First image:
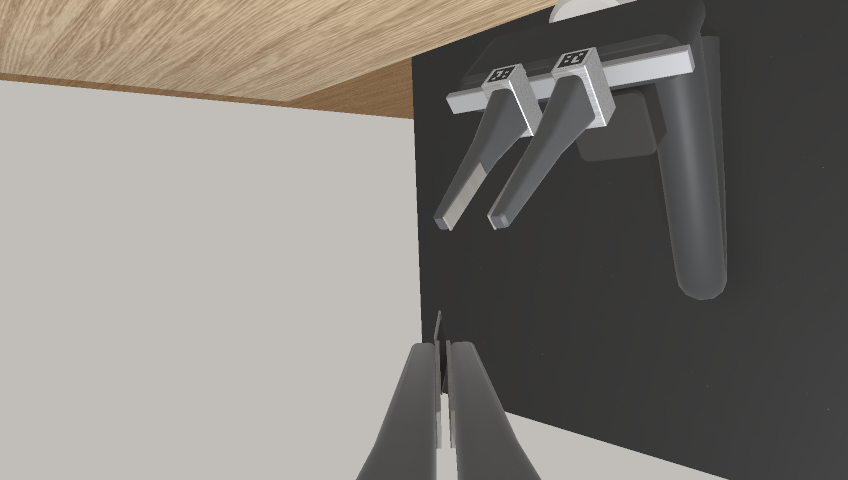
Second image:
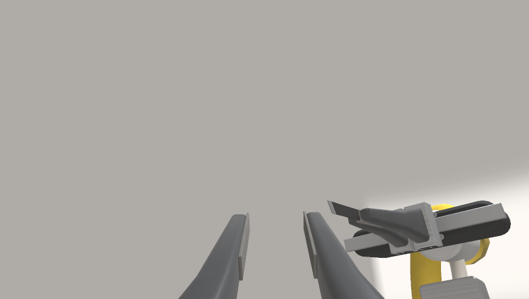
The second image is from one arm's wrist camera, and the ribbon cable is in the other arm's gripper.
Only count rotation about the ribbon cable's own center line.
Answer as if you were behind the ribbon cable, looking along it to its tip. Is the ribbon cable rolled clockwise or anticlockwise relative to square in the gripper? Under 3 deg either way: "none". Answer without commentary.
Clockwise
